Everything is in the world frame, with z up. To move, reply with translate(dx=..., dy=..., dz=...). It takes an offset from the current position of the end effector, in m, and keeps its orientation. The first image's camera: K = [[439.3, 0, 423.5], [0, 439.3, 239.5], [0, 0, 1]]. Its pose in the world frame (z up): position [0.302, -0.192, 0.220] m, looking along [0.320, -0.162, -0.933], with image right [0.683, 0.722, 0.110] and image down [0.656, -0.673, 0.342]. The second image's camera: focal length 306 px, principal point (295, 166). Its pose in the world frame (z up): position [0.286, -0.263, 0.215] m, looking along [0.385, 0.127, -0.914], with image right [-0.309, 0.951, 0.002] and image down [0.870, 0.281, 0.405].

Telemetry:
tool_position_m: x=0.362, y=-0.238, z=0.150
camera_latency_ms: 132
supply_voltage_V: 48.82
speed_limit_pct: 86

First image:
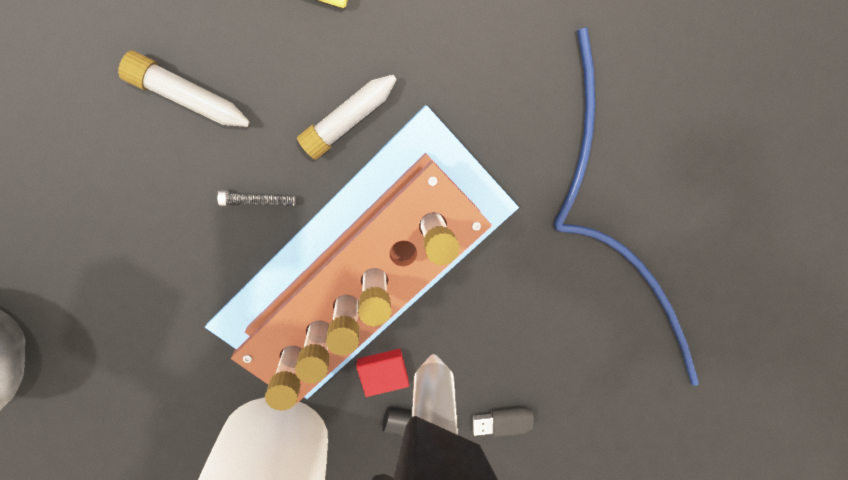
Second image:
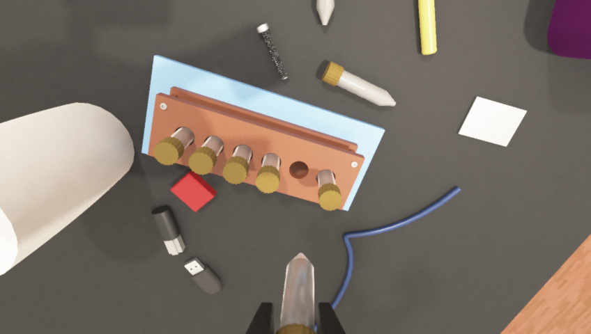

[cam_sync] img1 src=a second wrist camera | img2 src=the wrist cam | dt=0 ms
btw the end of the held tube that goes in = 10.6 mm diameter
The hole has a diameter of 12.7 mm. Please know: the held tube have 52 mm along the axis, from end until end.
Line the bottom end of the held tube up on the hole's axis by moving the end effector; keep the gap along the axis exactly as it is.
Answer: translate(dx=-0.004, dy=-0.001, dz=0.000)
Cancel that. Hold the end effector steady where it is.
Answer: translate(dx=0.000, dy=0.000, dz=0.000)
